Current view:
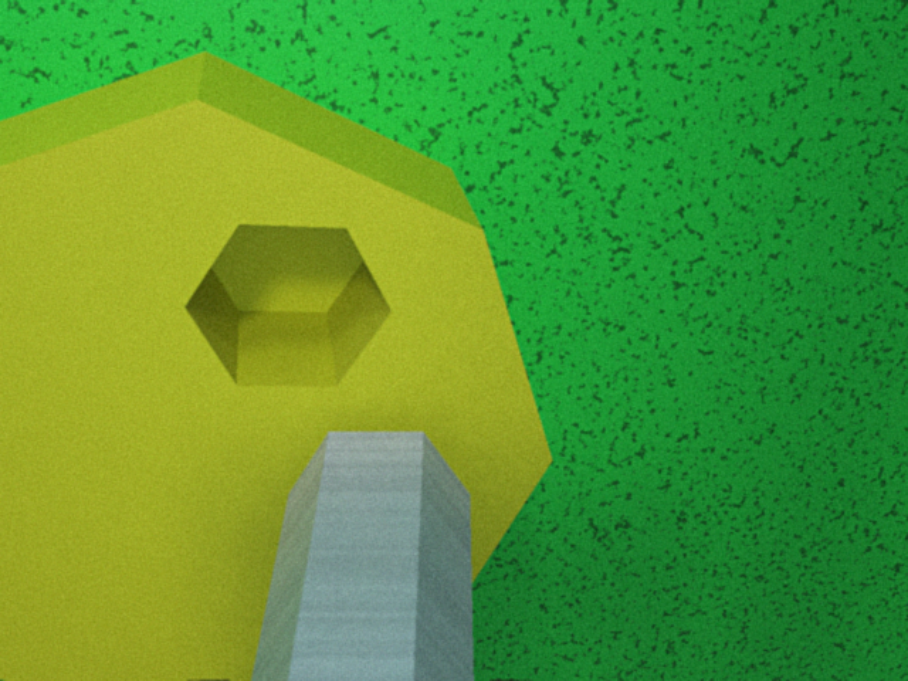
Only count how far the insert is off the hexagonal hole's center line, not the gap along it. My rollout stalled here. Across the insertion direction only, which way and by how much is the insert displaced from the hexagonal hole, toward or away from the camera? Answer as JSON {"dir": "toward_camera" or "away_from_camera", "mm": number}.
{"dir": "away_from_camera", "mm": 29}
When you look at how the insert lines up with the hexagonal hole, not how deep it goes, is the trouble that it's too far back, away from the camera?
Yes
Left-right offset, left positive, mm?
-9 mm
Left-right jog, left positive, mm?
9 mm
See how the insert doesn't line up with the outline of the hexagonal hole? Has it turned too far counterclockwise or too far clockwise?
counterclockwise
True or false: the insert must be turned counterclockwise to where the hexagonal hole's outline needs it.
False
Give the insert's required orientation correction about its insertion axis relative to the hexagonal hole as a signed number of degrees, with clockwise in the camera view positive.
7°
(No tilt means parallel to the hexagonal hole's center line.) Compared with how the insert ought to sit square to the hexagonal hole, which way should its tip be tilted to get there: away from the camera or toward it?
Away from the camera
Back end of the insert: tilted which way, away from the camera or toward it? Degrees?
Away from the camera, 4°
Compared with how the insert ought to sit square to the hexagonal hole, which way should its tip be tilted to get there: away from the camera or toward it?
Away from the camera
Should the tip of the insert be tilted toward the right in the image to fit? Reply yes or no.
no
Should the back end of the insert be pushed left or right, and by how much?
Right, 10°
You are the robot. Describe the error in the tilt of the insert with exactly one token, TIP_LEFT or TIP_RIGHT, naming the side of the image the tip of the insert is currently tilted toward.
TIP_RIGHT
